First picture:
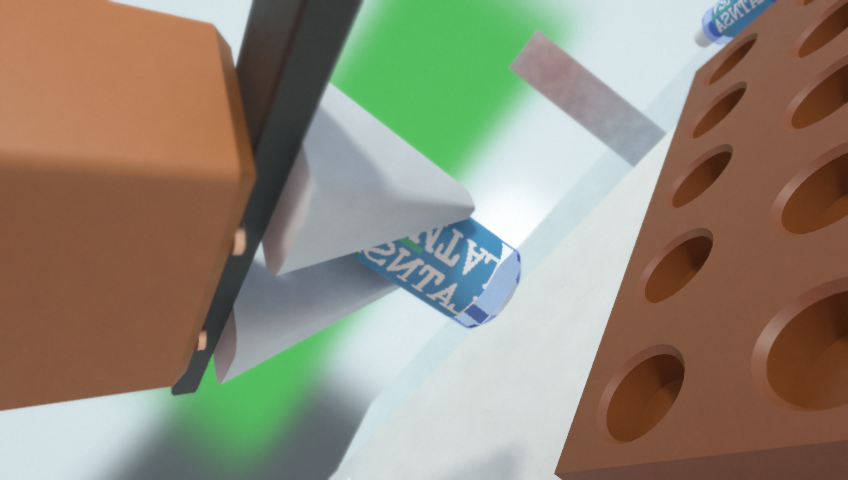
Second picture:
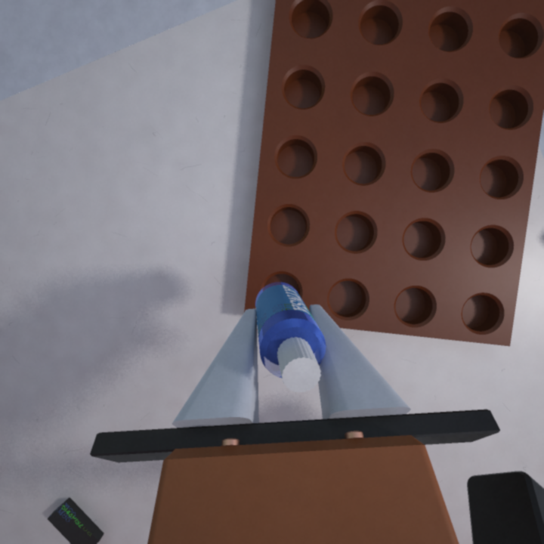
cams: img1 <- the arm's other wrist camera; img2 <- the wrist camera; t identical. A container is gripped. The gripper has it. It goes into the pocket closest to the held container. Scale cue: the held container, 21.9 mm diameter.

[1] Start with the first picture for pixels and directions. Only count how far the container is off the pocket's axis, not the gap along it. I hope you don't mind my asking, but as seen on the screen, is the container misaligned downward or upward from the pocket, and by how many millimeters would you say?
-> Downward, 1.7 mm
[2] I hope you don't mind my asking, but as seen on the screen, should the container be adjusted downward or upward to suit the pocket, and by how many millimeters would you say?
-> Upward, 1.7 mm
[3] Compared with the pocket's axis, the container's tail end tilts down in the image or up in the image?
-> Down
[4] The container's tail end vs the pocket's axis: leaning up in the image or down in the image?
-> Down
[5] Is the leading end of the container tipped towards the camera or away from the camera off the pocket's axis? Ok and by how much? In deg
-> Away, 12°
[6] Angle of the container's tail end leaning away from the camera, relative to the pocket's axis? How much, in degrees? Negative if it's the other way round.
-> -12
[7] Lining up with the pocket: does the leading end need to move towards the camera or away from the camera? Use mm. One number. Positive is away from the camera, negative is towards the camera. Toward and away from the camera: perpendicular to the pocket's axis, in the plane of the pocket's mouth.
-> -1.5
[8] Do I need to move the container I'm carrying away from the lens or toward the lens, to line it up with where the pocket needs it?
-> I need to move it toward the lens.
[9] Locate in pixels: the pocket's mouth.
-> (637, 391)
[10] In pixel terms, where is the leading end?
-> (495, 291)
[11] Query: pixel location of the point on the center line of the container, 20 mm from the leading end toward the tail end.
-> (427, 245)
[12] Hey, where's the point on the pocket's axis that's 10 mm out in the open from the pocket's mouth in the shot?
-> (604, 366)
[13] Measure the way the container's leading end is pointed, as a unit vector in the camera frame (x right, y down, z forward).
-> [0.80, 0.54, 0.25]
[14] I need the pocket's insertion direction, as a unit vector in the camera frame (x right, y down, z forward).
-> [0.79, 0.61, 0.04]
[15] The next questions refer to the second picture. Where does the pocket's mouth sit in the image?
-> (281, 292)
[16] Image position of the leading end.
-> (277, 302)
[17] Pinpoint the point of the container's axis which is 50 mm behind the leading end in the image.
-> (295, 356)
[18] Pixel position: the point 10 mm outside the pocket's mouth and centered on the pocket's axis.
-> (281, 294)
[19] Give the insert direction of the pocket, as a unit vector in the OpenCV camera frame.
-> [0.02, -0.04, 1.00]
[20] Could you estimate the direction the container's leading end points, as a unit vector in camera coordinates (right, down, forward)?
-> [-0.10, -0.22, 0.97]
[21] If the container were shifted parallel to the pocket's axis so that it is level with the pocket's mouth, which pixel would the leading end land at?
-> (278, 292)
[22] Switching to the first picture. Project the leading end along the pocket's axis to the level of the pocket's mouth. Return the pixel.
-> (630, 395)
